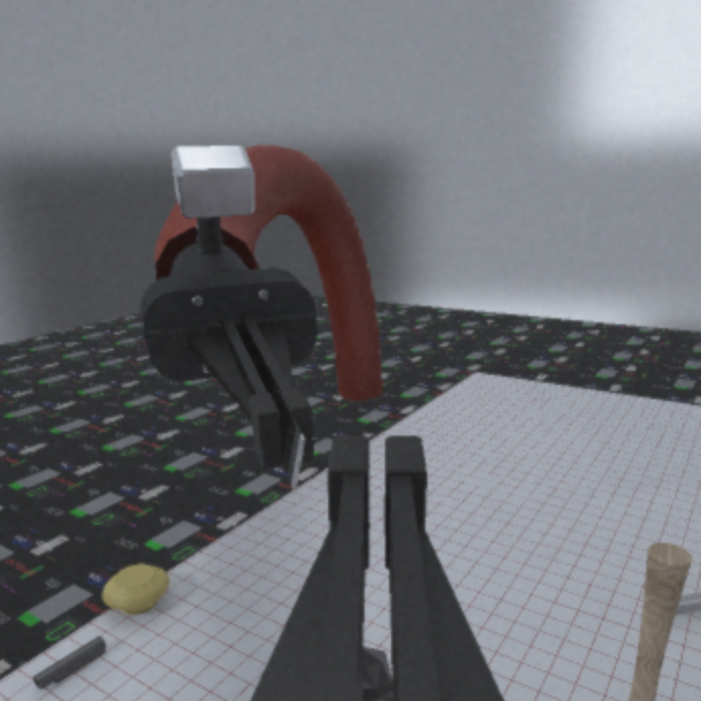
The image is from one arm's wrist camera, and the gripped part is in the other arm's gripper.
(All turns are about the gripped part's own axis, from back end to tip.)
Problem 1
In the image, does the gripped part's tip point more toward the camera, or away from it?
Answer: Toward
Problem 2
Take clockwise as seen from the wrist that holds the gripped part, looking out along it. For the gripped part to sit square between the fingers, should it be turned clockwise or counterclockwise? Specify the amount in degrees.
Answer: Clockwise, 12 degrees
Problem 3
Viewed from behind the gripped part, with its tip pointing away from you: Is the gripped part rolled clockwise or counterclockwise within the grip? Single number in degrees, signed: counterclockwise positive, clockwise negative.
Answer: 12
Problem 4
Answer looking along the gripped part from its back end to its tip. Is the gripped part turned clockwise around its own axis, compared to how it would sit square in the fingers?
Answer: No
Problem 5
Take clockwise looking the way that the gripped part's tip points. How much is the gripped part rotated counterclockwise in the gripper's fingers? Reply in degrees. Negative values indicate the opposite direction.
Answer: 12
